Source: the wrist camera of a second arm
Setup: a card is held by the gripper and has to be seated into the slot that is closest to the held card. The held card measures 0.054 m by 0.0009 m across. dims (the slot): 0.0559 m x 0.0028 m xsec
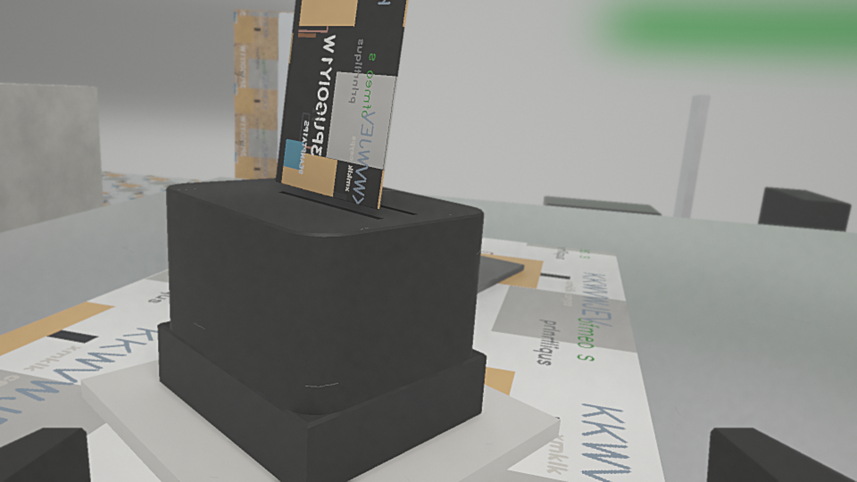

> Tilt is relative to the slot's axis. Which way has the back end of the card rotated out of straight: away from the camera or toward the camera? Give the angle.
Away from the camera, 3°

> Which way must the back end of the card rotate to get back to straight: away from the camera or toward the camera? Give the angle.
Toward the camera, 3°

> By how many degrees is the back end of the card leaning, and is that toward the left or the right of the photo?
5°, toward the right.

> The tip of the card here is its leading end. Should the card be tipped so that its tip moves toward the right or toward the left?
Its tip should move toward the right.

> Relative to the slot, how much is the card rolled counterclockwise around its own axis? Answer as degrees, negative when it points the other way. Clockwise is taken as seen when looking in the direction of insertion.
3

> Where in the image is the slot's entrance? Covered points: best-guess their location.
(326, 204)

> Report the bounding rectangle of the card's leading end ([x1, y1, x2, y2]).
[277, 182, 376, 208]

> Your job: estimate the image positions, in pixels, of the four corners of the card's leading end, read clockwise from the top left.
(277, 182), (279, 182), (376, 208), (374, 208)

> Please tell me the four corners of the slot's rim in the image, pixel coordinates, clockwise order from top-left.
(277, 191), (283, 191), (384, 218), (377, 219)

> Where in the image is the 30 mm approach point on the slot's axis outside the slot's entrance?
(329, 114)

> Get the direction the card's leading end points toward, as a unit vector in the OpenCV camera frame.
[-0.15, 0.97, 0.17]

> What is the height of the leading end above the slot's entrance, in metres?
0.003

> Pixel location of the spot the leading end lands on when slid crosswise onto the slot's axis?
(326, 195)

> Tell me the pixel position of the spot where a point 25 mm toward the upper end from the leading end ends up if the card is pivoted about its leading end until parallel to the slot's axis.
(325, 120)

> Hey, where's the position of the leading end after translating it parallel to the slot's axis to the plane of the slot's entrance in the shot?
(322, 203)

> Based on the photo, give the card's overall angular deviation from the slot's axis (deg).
6
